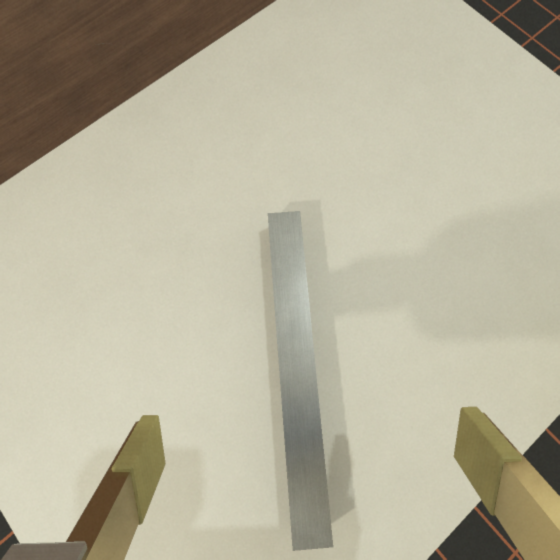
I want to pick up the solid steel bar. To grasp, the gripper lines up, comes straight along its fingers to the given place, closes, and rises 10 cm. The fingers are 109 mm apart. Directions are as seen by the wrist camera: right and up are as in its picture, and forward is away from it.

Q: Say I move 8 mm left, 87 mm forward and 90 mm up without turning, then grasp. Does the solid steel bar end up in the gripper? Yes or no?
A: No

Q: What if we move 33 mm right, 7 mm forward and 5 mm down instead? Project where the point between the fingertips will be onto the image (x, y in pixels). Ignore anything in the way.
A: (391, 441)

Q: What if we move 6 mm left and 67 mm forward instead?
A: (288, 382)
